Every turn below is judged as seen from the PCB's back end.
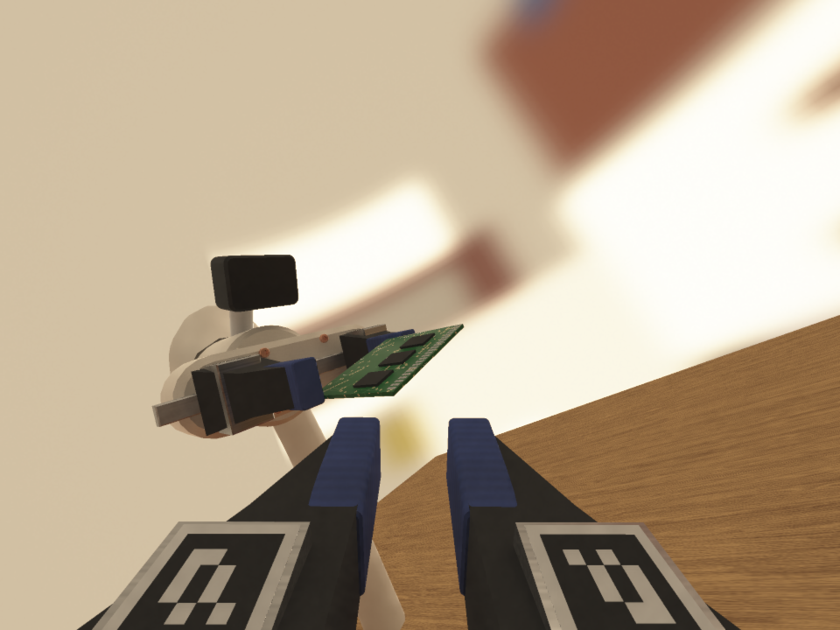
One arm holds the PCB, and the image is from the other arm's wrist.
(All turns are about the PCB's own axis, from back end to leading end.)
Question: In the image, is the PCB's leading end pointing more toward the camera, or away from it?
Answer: toward
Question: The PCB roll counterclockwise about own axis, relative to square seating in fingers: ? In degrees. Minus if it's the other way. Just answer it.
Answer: -16.1
